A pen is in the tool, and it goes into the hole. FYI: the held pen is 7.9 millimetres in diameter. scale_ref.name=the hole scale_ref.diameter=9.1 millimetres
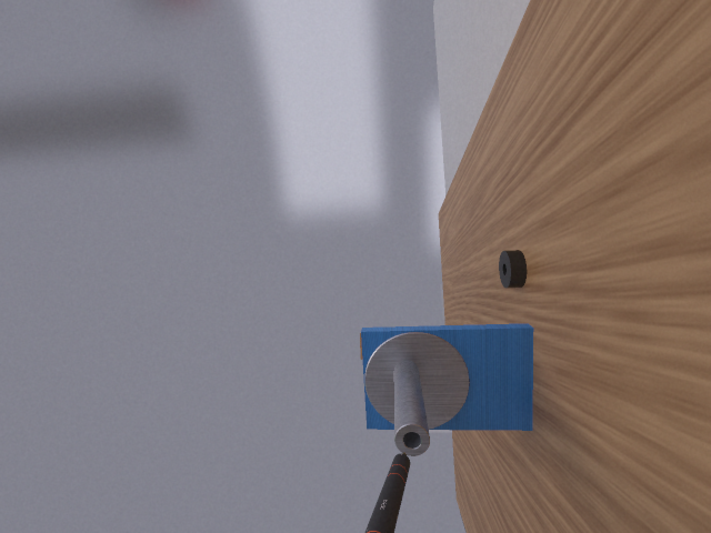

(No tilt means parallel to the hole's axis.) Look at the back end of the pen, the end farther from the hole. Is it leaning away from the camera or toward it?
Toward it

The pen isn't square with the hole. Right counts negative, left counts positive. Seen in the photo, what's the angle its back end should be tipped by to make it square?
-6°

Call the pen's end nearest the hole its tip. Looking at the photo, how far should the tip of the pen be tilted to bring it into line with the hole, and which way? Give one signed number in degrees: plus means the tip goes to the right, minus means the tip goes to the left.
-6°

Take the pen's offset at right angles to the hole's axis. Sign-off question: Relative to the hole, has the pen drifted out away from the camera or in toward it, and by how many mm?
Out away from the camera, 4.8 mm

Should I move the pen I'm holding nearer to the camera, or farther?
I should move it nearer.

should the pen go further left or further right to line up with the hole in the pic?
further right
